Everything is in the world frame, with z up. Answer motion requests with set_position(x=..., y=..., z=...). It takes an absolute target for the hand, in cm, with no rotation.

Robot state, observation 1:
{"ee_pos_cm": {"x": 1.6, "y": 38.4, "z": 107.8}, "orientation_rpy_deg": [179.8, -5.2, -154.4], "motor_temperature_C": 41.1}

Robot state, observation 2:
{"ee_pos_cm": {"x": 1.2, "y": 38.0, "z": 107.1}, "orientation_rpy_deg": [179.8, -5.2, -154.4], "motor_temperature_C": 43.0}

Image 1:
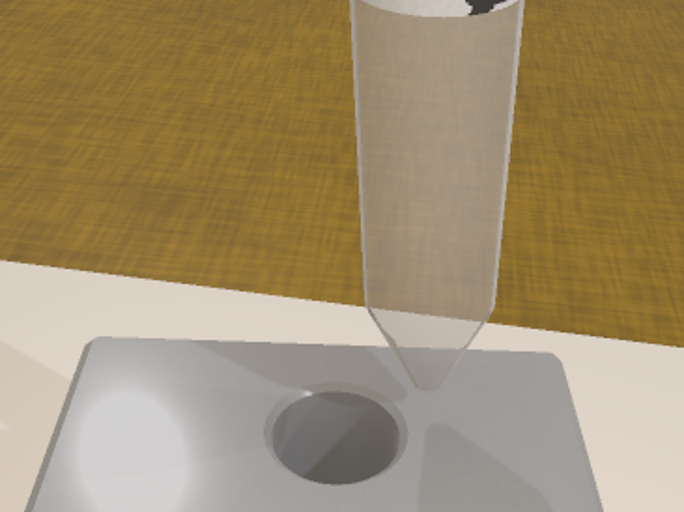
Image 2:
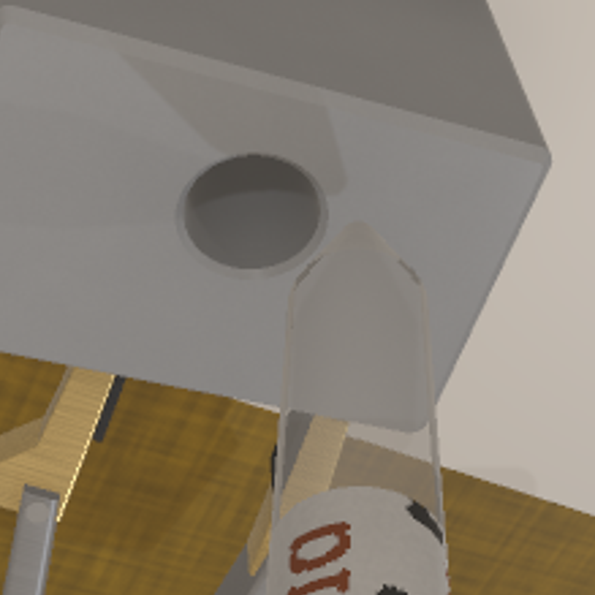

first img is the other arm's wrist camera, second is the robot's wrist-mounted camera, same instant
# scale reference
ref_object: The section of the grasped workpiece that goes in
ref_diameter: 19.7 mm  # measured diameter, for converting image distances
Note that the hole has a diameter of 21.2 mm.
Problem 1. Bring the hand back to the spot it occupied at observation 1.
set_position(x=1.6, y=38.4, z=107.8)
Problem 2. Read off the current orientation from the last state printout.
[179.8, -5.2, -154.4]
